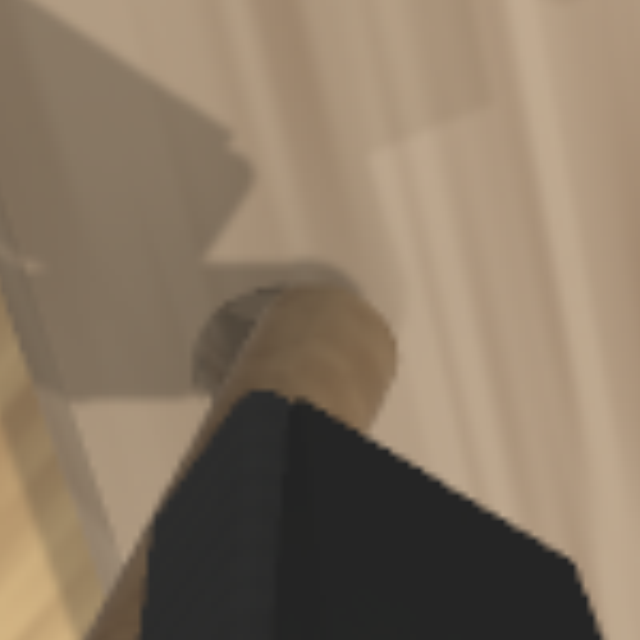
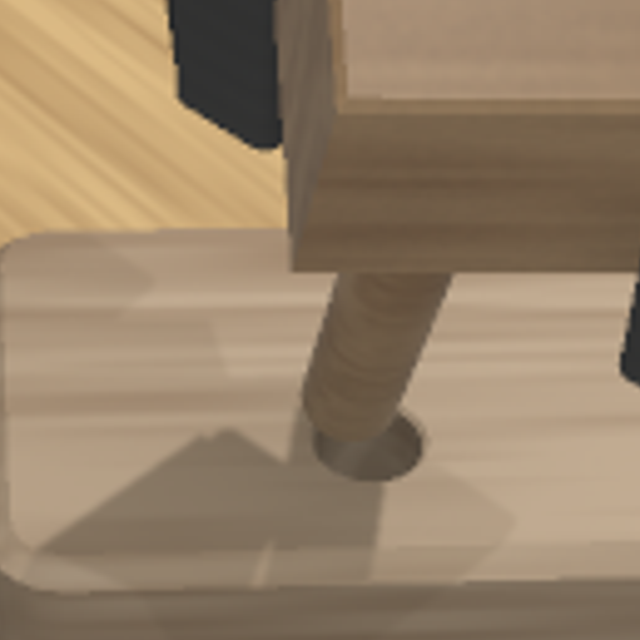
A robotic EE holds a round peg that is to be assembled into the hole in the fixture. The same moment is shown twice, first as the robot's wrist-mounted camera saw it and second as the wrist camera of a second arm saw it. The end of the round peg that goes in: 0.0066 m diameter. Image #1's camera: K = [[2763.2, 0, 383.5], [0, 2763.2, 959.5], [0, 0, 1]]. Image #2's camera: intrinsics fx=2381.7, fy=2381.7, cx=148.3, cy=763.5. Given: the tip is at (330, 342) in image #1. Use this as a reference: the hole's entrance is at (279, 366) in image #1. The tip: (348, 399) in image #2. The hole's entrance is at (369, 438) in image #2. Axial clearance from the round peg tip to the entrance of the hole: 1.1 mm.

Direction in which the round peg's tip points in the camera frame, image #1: [0.27, -0.70, 0.66]
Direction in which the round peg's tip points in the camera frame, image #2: [-0.08, 0.27, 0.96]
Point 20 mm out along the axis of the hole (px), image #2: (403, 206)
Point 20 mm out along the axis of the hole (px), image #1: (302, 608)
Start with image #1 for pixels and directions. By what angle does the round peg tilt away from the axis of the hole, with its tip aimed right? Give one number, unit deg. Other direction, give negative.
20
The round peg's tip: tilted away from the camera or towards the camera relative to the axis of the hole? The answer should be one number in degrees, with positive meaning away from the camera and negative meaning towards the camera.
-4
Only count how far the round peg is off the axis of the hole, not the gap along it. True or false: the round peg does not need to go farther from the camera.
False
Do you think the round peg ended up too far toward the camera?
Yes
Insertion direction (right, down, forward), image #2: [-0.03, 0.59, 0.80]
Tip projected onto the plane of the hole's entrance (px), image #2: (347, 411)
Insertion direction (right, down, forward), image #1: [-0.07, -0.65, 0.76]
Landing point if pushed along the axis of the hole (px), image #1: (328, 330)
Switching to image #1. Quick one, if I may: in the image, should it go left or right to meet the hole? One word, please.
left
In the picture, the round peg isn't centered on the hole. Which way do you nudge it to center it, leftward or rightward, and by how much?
Leftward, 2.4 mm
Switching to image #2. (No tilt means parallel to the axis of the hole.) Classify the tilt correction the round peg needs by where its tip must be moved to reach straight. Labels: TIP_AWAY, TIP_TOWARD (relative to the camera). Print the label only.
TIP_TOWARD
